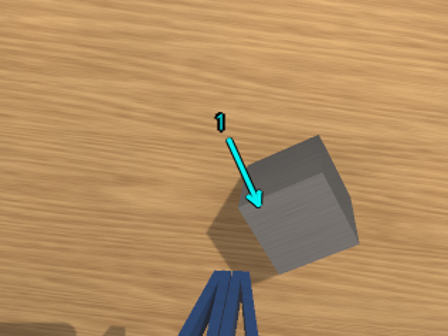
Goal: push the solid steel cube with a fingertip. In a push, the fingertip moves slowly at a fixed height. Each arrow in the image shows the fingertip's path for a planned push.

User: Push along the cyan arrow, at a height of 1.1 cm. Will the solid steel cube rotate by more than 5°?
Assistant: Yes
